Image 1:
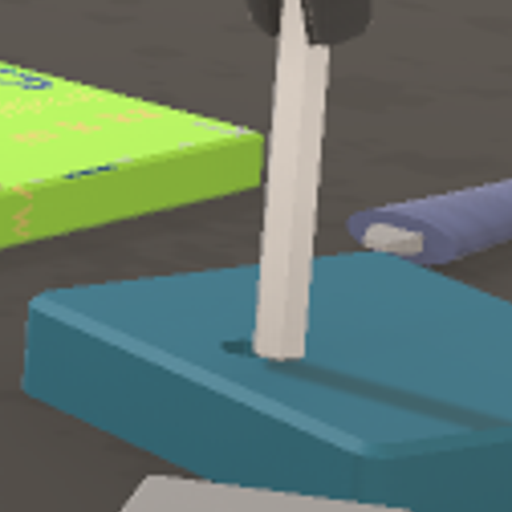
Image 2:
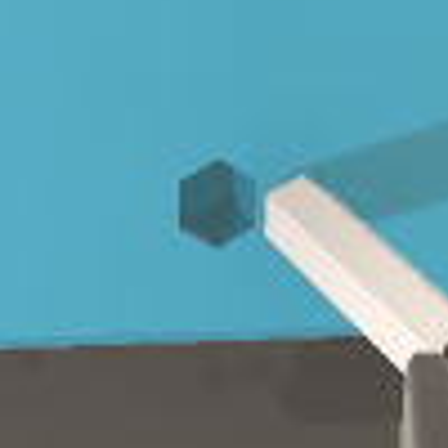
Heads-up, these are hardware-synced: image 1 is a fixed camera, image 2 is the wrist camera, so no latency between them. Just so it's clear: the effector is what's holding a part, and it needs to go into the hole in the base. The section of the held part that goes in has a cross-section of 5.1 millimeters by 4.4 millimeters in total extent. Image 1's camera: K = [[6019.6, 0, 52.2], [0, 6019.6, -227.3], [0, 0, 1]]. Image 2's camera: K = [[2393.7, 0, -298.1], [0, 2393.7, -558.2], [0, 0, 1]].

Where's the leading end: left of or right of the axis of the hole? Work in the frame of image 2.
right
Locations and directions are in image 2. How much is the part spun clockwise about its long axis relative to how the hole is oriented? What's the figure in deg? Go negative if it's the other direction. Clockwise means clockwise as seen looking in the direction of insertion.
4
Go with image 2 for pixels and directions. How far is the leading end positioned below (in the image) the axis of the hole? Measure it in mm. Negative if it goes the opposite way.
0.5
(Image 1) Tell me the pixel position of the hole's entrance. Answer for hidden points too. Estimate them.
[248, 348]
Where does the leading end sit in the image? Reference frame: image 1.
[278, 354]
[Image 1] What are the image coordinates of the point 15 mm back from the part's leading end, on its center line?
[291, 197]
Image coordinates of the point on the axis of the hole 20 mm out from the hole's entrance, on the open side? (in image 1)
[265, 140]
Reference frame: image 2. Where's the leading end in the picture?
[298, 213]
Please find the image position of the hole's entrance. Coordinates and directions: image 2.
[217, 203]
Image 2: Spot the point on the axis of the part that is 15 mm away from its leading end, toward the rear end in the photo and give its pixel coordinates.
[385, 295]
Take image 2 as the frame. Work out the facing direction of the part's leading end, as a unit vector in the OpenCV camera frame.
[-0.09, 0.00, 1.00]
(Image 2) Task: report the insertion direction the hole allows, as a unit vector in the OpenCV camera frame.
[-0.09, 0.00, 1.00]
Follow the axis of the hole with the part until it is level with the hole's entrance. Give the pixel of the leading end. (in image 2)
[293, 209]
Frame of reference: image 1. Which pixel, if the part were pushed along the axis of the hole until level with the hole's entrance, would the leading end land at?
[277, 363]
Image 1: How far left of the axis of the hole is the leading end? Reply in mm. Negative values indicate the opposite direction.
-2.8
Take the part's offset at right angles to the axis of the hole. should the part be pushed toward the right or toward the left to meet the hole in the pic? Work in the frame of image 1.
toward the left
